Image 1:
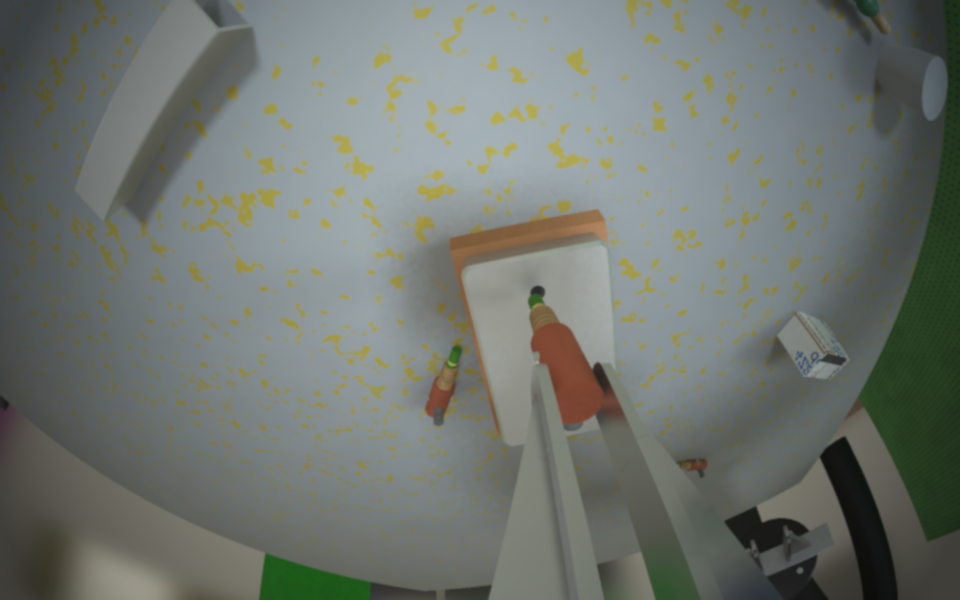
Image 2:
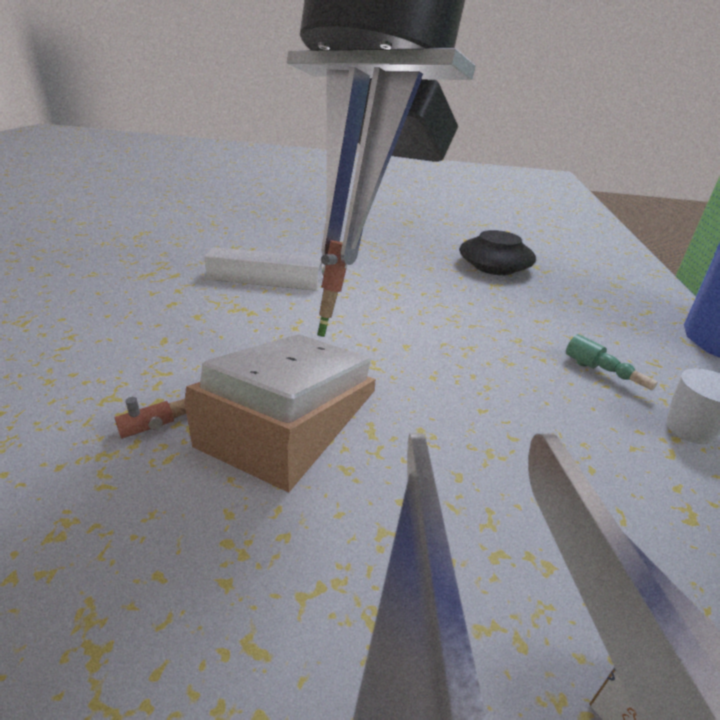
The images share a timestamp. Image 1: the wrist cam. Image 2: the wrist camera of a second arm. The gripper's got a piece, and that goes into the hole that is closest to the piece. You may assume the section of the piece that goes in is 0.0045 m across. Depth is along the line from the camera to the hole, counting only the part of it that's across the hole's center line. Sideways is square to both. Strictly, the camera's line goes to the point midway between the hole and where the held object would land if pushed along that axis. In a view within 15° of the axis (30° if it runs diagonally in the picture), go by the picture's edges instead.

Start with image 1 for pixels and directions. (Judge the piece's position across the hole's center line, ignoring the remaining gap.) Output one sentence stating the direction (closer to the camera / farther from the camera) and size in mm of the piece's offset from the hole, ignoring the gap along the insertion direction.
The piece is 0.8 mm closer to the camera.

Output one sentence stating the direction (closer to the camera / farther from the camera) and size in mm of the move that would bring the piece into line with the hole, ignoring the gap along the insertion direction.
Move it 0.8 mm farther from the camera.

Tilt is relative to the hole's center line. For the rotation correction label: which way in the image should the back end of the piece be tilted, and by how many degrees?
Left, 2°
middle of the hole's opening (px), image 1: (537, 292)
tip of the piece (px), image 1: (535, 300)
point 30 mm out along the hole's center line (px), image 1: (554, 340)
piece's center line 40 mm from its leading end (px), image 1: (566, 376)
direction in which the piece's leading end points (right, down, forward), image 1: [-0.04, -0.39, 0.92]
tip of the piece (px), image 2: (320, 335)
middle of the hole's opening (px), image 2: (321, 348)
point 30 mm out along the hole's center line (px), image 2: (331, 293)
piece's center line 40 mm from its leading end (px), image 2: (337, 261)
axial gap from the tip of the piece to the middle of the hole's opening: 6.5 mm
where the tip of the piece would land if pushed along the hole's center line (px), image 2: (318, 347)
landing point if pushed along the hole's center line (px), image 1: (532, 292)

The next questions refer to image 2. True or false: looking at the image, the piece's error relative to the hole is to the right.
False

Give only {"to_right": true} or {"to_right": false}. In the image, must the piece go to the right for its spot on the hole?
{"to_right": true}

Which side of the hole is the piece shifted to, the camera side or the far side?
The far side, 1.3 mm.
